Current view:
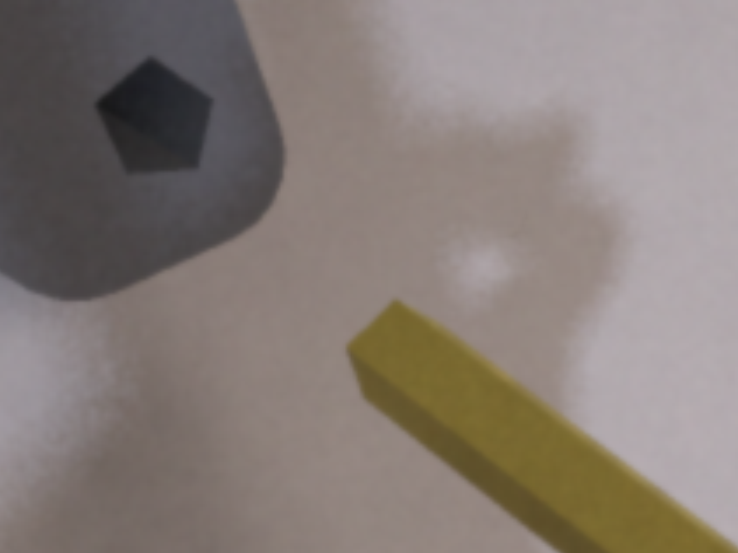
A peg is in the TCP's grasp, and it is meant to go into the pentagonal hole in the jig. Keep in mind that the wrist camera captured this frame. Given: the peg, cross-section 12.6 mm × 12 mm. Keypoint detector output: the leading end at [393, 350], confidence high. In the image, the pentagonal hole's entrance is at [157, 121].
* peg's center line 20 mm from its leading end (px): [511, 441]
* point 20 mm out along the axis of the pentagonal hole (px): [258, 183]
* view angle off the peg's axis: 48°
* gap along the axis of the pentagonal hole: 38 mm
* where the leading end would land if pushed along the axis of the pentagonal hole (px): [203, 224]
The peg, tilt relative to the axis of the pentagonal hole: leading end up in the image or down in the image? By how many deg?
4° up
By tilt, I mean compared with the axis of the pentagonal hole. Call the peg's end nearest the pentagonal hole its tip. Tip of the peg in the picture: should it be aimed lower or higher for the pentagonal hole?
lower
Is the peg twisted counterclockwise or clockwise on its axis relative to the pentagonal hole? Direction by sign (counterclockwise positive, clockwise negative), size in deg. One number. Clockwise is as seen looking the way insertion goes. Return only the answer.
2
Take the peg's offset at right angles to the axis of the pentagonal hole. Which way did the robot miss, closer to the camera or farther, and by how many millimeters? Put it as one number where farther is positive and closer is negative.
+11 mm
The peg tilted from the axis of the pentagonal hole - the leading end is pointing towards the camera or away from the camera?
towards
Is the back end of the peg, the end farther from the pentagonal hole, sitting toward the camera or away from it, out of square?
Away from it
